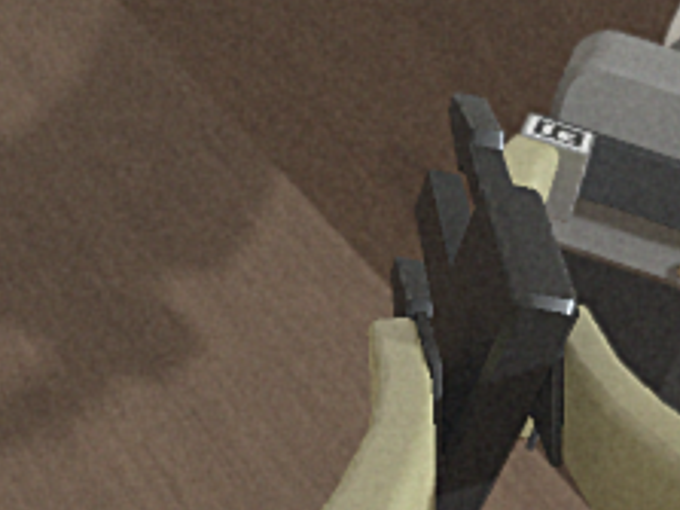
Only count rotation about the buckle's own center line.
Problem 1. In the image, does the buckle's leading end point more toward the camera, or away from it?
away
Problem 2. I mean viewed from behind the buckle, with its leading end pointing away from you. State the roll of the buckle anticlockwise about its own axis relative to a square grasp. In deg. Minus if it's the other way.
-18
